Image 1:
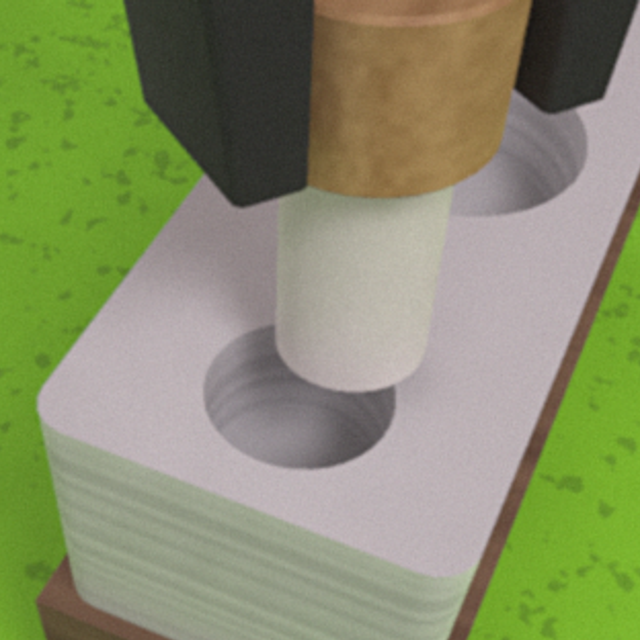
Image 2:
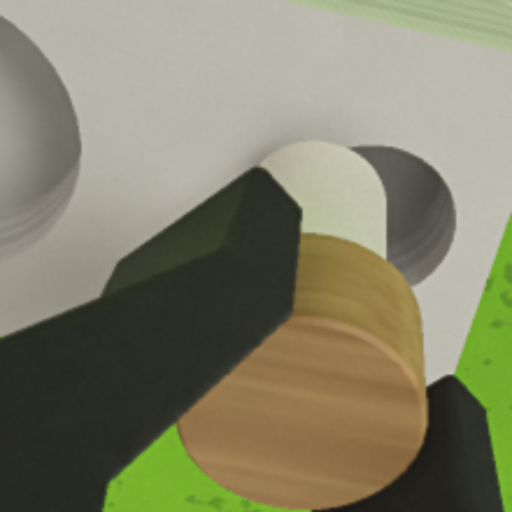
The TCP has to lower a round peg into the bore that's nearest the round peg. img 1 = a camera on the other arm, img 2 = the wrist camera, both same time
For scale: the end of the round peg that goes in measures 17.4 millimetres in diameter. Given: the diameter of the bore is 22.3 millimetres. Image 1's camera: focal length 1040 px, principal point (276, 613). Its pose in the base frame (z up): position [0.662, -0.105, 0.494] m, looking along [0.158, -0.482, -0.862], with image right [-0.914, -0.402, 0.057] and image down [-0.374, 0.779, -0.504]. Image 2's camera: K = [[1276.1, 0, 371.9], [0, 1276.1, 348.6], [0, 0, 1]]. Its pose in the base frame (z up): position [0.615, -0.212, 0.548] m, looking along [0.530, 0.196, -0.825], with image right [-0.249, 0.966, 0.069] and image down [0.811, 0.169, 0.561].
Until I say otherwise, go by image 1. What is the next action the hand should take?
Tilt the round peg's rear end 3° to the right and 4° nearer to the camera, pivoting on its tip. Move the round peg 5.0 mm to the left and 6.7 mm nearer to the camera. Then guide it straight in.
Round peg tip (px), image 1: (350, 339)
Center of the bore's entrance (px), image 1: (299, 393)
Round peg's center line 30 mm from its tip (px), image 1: (375, 83)
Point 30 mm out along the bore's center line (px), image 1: (325, 164)
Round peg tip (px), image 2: (315, 203)
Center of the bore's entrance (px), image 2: (369, 224)
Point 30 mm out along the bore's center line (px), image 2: (388, 357)
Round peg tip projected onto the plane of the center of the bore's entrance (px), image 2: (315, 193)
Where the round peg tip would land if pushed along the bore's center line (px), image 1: (347, 356)
